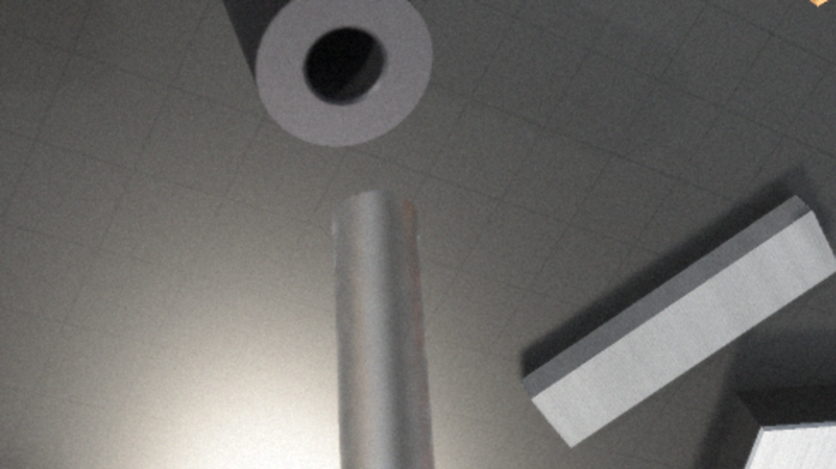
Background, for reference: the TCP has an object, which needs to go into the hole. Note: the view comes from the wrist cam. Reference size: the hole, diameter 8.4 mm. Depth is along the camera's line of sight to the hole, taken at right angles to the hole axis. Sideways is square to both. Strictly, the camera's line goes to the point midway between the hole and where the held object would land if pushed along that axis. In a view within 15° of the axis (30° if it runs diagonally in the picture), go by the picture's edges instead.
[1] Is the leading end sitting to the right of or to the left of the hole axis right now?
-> left
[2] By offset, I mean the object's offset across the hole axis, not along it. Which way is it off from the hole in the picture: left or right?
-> Left
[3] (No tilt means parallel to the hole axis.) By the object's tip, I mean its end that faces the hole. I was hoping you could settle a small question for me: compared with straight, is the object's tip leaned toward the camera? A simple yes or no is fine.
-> Yes
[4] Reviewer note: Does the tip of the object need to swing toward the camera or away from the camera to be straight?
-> The tip needs to swing 17.8° away from the camera.
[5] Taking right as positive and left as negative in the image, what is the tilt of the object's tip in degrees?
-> 19.1°
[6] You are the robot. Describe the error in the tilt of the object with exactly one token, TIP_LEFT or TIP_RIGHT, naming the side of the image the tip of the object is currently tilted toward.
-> TIP_RIGHT
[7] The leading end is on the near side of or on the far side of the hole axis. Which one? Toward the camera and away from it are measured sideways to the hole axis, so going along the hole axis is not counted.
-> near side
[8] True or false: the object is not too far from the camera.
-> True
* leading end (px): (374, 209)
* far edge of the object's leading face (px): (387, 226)
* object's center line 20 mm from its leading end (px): (385, 420)
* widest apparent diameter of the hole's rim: 80 px
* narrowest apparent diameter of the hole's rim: 71 px
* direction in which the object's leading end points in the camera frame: [-0.08, -0.84, 0.53]
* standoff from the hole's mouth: 28 mm
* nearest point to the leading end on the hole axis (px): (419, 203)
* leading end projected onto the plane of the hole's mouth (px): (308, 70)
